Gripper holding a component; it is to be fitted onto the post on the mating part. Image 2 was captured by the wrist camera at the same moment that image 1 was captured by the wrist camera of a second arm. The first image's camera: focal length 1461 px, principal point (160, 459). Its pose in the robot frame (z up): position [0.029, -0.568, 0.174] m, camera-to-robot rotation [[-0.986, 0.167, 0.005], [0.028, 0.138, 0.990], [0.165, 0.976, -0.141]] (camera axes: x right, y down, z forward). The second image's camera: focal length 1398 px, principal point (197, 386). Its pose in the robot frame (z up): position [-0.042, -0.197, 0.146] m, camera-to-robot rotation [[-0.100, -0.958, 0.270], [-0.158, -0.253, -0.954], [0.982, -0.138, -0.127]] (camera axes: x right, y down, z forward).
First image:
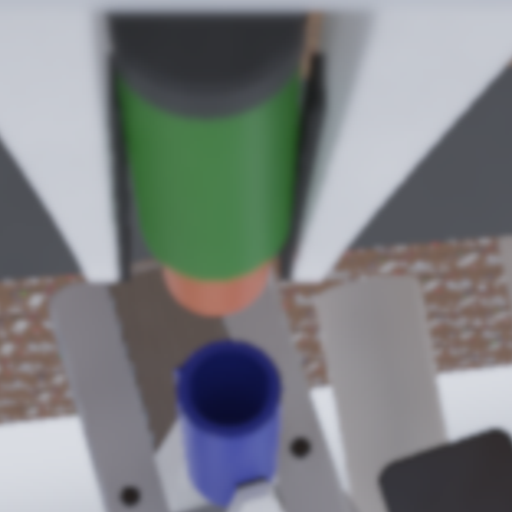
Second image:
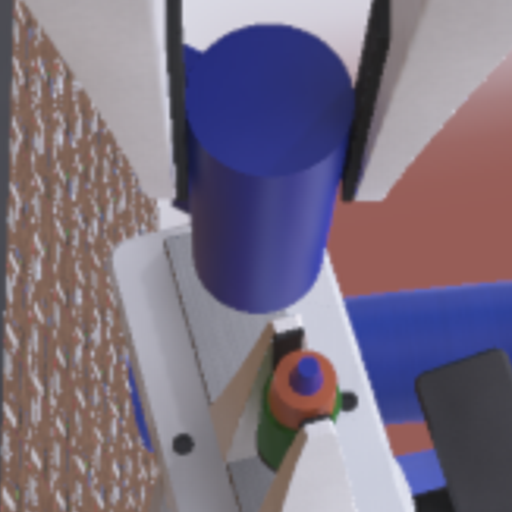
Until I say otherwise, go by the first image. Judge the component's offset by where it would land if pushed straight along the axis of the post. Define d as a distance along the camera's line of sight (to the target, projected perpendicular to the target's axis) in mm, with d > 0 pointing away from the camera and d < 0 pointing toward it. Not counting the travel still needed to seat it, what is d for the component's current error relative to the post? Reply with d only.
10.7
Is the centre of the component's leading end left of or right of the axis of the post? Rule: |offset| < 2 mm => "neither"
neither
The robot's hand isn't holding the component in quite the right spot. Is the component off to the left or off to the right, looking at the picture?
It's off to the right.
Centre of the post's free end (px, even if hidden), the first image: (217, 296)
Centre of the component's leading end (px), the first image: (229, 388)
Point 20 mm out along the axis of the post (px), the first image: (220, 361)
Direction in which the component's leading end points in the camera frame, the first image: [-0.05, -0.28, -0.96]
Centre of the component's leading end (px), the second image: (257, 252)
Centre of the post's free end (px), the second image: (308, 366)
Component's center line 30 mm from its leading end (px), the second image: (266, 144)
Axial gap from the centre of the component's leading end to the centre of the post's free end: 60.8 mm
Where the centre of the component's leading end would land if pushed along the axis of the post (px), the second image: (246, 388)
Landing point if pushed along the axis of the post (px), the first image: (225, 203)
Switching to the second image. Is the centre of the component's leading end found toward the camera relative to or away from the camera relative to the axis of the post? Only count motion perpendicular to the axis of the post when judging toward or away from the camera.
Toward
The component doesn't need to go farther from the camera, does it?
Yes, it does.
